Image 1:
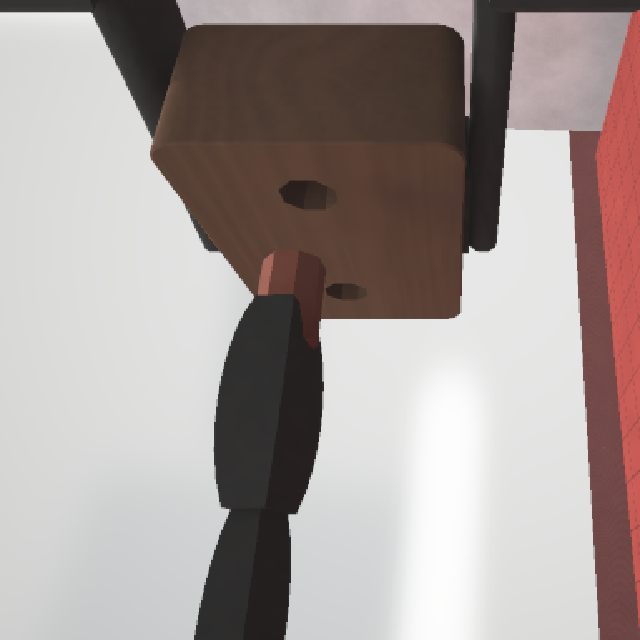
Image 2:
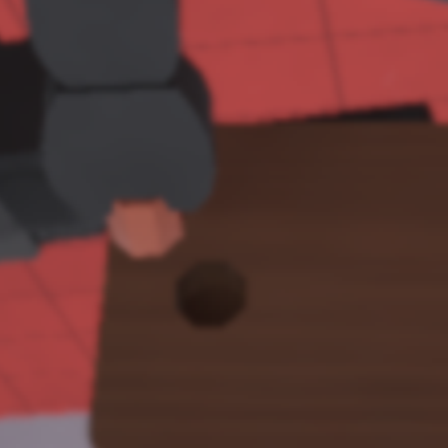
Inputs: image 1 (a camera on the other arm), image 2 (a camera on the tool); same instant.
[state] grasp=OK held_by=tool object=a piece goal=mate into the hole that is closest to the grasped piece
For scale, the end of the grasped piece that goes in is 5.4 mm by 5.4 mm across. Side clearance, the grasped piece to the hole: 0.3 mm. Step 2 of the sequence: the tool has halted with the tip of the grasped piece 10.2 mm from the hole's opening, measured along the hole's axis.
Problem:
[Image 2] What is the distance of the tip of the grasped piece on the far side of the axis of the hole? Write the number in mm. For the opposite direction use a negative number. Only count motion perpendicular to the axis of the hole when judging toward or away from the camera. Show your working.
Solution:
Image 2: tip at (148, 225), hole at (210, 293)
Image 1: tip at (295, 262), hole at (308, 195)
Let g be the gap along the axis, d the offset away from image 2's camera, and s the offset to the right in image 2
s ≈ -4.0 mm
In image 2 it looks 5.9 mm out along the axis: 0.44 g + 0.9 d + 0.03 s = 5.9
In image 1 it looks 6.4 mm out along the axis: 0.85 g - 0.25 d + 0.46 s = 6.4
Solving: g = 10.2 mm, d = 1.7 mm
Final answer: 1.7

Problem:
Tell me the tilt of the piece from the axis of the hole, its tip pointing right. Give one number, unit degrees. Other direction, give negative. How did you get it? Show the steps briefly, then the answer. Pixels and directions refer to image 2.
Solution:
Tip at (148, 225)
20 mm back along its center line: (120, 82)
If it were straight, that would be at (120, 82)
The difference has a component of 0.0 px right
At about 14.95 px/mm, that's 0.0 / 14.95 = 0.0 mm
Its tail end leans asin(0.0 / 20) = 0° that way
Final answer: 0

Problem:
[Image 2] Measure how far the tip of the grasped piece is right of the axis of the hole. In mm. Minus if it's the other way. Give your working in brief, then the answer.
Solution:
Tip at (148, 225), hole at (210, 293)
Gap along the axis ≈ 10.2 mm
Pushed straight in, it lands at (160, 284)
Its miss has a component of 48.5 px left
Scale that way ≈ 12.09 px/mm
Offset = 48.5 / 12.09 = 4.0 mm
Final answer: -4.0

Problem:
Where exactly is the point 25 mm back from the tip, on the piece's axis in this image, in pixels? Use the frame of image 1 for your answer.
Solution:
(254, 564)

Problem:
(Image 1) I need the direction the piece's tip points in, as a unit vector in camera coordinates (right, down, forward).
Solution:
[0.00, -0.88, 0.47]

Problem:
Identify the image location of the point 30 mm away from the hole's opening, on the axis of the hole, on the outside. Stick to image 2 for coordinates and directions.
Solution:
(182, 94)

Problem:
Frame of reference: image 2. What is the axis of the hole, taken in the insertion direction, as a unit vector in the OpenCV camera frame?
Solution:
[-0.01, 0.63, 0.78]

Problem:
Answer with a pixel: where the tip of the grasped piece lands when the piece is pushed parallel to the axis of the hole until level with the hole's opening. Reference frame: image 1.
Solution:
(307, 173)

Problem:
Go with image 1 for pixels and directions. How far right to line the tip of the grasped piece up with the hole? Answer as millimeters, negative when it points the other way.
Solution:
0.4
